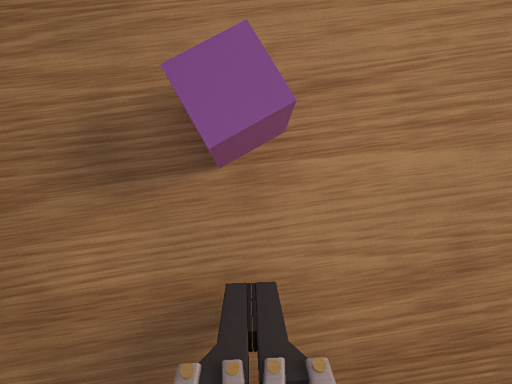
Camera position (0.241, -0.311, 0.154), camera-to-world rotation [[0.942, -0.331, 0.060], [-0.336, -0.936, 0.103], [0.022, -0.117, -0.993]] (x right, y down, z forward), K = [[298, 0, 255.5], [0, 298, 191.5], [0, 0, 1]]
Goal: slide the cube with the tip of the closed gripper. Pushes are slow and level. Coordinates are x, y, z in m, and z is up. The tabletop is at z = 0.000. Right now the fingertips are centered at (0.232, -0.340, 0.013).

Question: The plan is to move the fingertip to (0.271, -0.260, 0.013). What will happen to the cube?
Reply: It slides, and turns counterclockwise by about 30° (seen from above).

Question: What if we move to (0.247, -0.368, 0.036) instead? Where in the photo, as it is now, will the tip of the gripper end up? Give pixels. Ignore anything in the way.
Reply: (315, 365)

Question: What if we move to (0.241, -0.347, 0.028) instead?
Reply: (278, 311)
